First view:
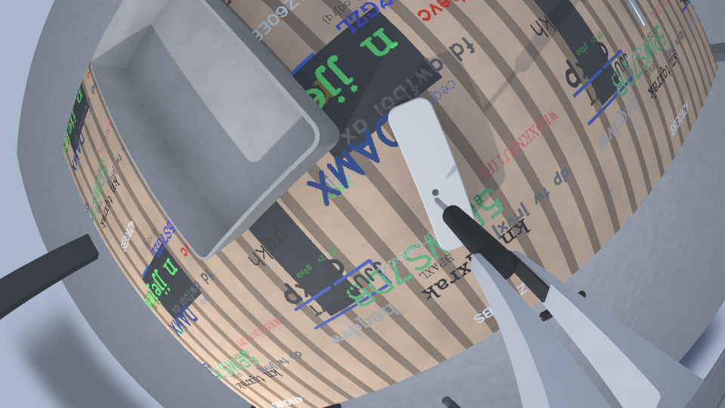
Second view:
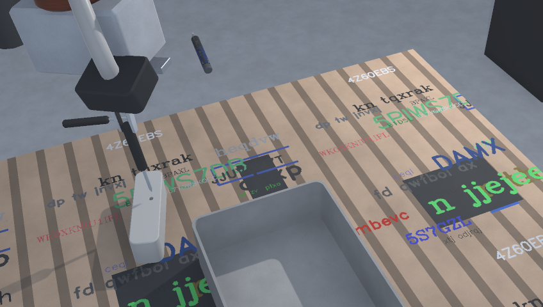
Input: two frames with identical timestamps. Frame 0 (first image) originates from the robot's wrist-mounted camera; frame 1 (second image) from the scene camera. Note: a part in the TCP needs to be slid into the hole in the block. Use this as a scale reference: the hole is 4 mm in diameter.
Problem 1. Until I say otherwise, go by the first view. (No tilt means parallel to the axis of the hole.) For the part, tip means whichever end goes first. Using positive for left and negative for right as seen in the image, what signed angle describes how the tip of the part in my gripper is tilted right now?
7°

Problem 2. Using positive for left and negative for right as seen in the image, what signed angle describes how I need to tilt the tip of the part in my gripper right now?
-7°

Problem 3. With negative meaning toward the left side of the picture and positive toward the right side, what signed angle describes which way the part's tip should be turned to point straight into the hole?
+7°

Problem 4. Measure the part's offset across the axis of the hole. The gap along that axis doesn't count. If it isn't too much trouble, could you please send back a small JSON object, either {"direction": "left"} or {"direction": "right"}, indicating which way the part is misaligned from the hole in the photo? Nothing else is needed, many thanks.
{"direction": "left"}

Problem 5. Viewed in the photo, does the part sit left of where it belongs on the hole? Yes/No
Yes

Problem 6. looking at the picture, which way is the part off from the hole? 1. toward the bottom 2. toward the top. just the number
1

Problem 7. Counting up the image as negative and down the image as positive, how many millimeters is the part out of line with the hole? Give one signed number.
+1.6 mm
